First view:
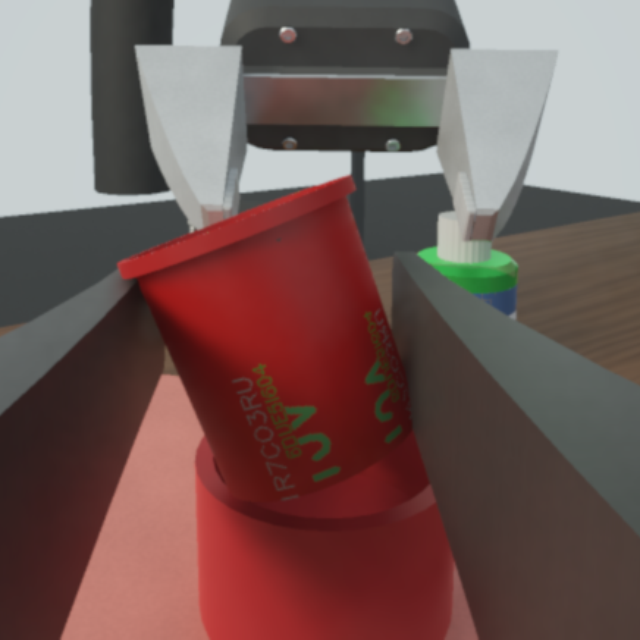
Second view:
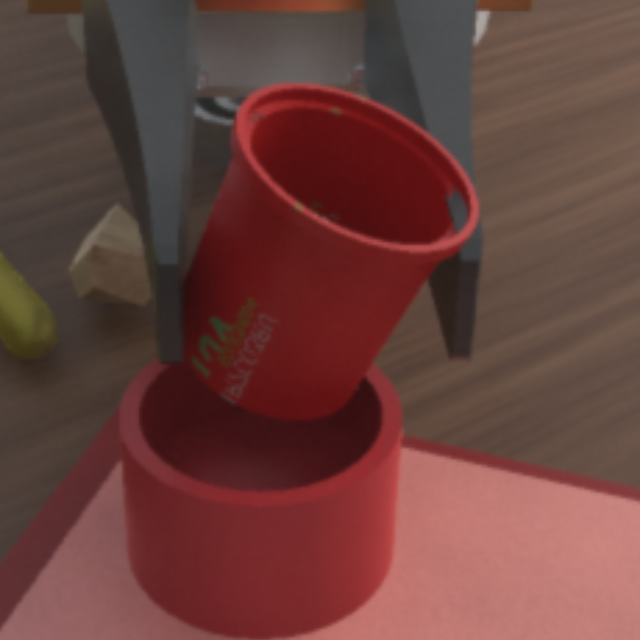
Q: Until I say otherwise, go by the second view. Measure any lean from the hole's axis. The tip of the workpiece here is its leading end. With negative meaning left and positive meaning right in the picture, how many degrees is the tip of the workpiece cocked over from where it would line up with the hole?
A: -21°
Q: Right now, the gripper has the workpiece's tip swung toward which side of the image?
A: Left
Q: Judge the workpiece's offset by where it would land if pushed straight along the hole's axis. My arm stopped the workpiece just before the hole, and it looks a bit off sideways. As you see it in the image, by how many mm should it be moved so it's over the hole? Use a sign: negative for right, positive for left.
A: +0.6 mm
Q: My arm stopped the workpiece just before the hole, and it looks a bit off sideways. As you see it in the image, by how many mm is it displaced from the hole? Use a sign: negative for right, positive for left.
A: -0.6 mm
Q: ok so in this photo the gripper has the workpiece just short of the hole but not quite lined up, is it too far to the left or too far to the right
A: too far to the right
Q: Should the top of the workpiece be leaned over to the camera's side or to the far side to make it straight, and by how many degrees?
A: To the far side, 7 degrees.
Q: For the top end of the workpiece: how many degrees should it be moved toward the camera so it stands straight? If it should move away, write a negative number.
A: -7°
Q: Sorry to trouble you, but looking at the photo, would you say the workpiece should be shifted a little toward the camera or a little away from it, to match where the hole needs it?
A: toward
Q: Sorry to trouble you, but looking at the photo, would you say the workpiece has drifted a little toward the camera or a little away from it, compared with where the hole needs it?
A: away
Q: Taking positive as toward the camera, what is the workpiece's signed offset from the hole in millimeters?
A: -7.5 mm
